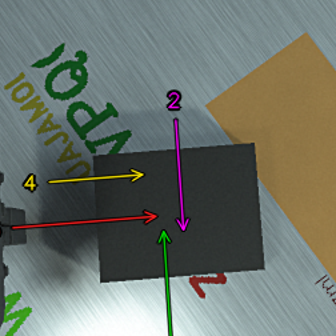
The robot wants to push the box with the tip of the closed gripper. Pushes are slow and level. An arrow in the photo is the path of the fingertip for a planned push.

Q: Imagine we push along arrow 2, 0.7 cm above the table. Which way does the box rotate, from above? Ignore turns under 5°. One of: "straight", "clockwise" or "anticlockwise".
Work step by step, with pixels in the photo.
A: The push goes from [175, 119] to [183, 230].
In the photo, it goes mostly down.
The center of mass is at [180, 213].
The push's line passes through the center of mass.
Pushing down, through the center of mass, slides it with almost no turn.
Answer: straight
